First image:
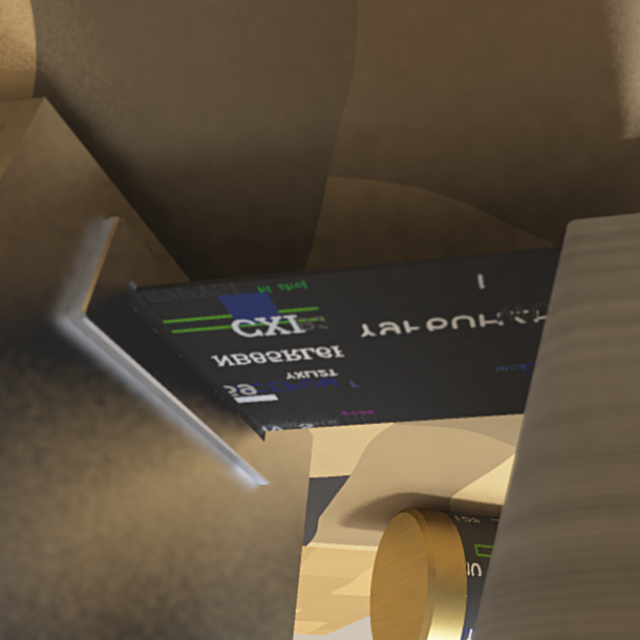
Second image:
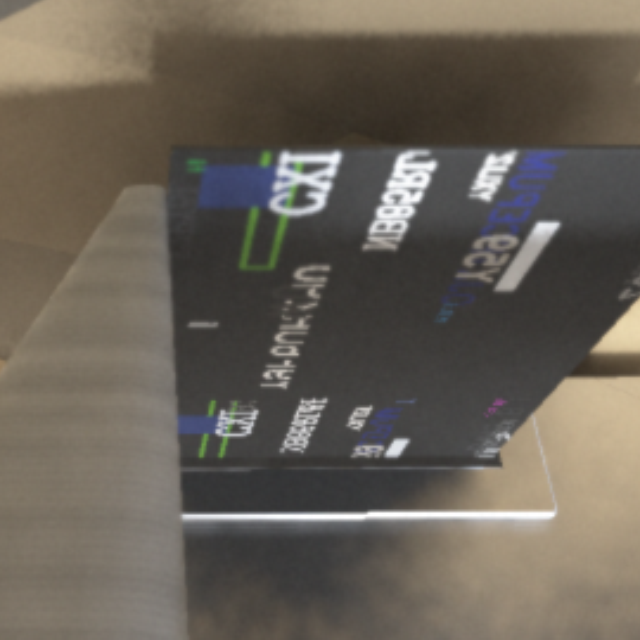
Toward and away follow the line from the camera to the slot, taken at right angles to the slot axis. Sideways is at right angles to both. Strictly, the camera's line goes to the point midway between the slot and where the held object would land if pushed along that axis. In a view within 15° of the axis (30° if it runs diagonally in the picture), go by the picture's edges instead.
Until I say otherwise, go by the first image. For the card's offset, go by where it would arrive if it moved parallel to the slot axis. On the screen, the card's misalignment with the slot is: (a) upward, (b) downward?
(a) upward
